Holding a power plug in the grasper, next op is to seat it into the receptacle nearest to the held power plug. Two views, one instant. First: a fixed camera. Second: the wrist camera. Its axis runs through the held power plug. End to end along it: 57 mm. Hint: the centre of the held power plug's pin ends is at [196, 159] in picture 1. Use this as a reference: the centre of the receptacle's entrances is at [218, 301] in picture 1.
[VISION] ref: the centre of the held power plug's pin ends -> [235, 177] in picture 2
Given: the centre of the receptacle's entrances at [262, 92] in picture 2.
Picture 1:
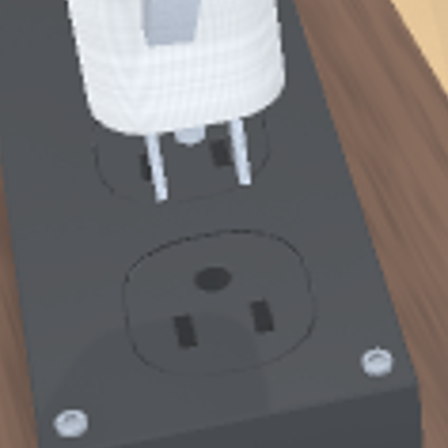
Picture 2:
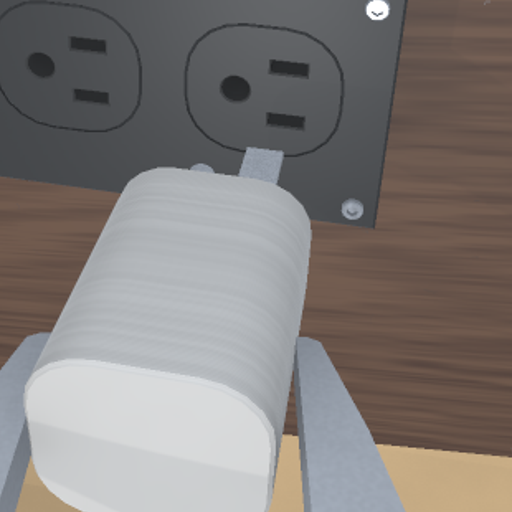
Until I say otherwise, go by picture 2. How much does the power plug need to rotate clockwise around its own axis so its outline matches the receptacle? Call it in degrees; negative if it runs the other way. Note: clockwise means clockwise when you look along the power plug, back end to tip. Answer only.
0
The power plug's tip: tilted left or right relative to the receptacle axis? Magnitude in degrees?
0 deg
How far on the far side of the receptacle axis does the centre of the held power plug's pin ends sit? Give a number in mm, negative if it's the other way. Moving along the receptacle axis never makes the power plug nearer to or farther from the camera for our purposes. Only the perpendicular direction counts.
0
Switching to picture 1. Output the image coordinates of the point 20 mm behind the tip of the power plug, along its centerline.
[180, 58]
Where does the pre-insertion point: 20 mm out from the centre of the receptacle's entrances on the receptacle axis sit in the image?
[204, 211]
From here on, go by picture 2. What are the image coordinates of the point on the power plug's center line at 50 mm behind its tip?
[163, 405]
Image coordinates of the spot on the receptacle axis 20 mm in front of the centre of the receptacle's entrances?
[246, 145]
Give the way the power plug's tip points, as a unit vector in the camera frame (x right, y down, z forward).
[0.17, -0.48, 0.86]
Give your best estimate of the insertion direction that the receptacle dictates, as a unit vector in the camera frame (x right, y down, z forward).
[0.17, -0.48, 0.86]
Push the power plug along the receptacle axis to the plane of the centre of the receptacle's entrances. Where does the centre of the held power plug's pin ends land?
[262, 92]
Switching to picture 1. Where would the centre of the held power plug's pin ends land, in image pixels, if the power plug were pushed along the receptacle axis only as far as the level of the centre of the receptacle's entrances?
[219, 300]
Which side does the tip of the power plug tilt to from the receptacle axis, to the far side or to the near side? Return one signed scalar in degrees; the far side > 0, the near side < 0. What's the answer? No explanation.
0
